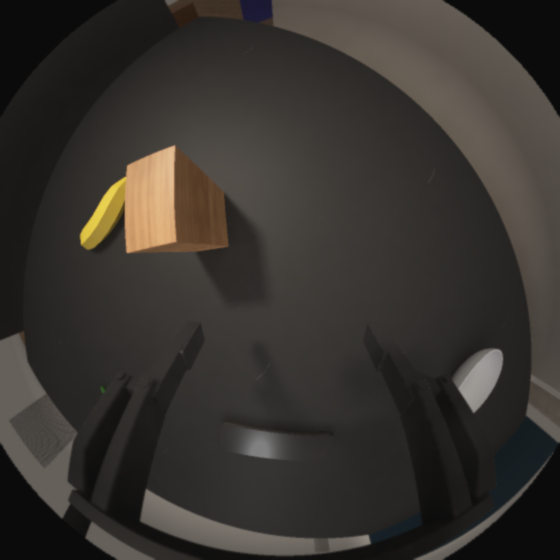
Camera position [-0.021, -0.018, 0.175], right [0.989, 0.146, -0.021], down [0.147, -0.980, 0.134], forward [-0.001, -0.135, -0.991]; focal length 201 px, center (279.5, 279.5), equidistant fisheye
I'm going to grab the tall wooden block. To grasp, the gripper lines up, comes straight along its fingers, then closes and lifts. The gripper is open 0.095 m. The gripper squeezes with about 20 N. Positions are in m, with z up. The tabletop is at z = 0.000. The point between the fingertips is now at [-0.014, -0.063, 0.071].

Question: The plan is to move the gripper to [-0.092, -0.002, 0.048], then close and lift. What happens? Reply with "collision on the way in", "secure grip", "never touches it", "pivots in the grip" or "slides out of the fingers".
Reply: secure grip

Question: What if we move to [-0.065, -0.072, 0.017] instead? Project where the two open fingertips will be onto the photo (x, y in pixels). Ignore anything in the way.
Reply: [174, 306] and [278, 310]

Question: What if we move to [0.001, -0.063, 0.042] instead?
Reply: [239, 320] and [369, 319]
